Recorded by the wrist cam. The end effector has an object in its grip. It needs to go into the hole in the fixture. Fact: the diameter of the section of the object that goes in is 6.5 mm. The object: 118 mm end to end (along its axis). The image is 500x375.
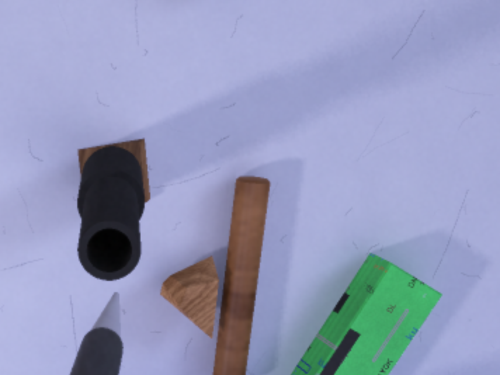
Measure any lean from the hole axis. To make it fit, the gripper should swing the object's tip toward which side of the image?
Left

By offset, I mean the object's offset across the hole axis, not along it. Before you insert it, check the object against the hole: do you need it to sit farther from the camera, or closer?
Closer

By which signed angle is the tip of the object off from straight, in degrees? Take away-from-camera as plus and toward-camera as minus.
+7°

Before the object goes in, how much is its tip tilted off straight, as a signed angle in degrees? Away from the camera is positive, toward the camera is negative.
+7°

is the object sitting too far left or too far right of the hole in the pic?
too far right
